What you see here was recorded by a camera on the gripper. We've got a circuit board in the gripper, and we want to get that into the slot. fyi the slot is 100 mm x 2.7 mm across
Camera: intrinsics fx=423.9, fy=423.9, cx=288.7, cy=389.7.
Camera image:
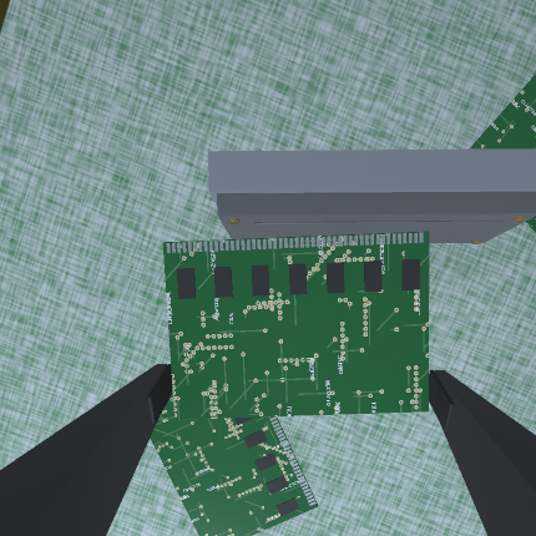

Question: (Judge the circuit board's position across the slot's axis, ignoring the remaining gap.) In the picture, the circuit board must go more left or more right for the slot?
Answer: More right
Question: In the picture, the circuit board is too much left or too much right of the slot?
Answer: Too much left
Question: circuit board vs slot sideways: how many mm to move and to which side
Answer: 32.4 mm, right
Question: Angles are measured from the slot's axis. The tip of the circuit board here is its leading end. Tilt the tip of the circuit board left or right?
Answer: Right
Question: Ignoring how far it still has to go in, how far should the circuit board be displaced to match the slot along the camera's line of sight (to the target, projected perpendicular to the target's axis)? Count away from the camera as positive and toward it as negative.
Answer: +19.1 mm
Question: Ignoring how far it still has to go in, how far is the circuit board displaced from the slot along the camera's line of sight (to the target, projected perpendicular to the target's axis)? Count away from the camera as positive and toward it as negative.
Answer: -19.1 mm
